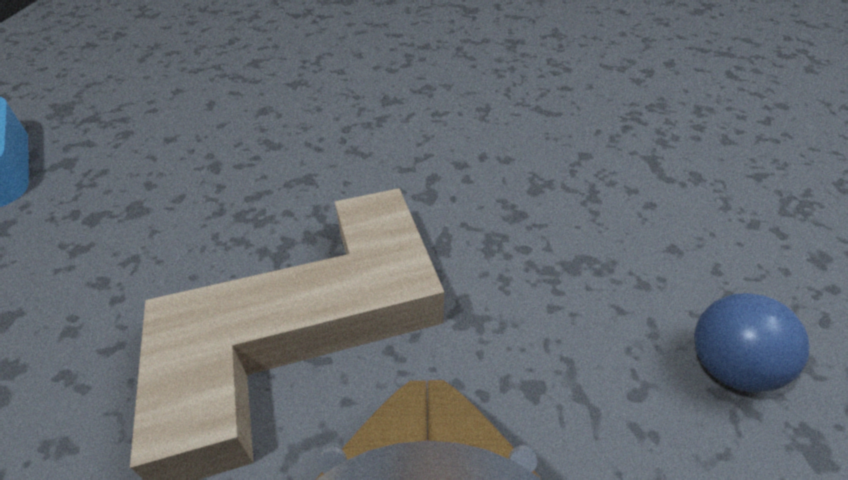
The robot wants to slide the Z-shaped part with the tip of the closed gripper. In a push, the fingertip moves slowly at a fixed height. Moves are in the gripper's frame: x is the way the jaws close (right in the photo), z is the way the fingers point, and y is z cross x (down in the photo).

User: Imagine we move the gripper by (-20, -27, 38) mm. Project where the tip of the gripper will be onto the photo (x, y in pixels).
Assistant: (372, 281)

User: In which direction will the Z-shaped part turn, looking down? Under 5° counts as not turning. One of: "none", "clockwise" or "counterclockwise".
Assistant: counterclockwise

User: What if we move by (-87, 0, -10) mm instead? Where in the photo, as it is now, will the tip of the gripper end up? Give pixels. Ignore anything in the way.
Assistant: (137, 412)
